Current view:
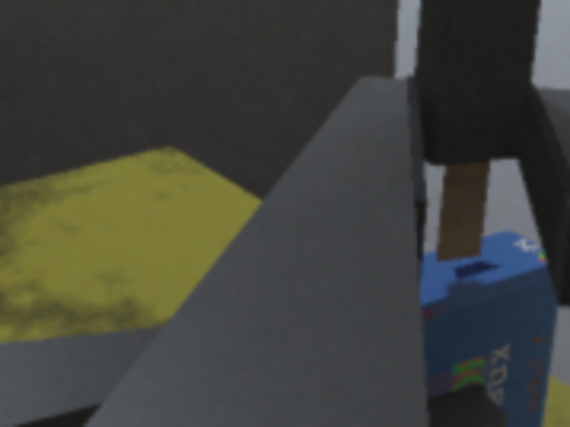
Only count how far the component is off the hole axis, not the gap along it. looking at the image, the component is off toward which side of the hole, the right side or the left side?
the left side

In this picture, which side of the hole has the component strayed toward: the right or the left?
It has strayed toward the left.

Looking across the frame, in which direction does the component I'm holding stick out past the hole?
To the left.

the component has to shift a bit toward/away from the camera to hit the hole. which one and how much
away, 2.0 mm

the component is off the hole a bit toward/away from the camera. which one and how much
toward, 2.0 mm

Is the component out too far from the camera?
No
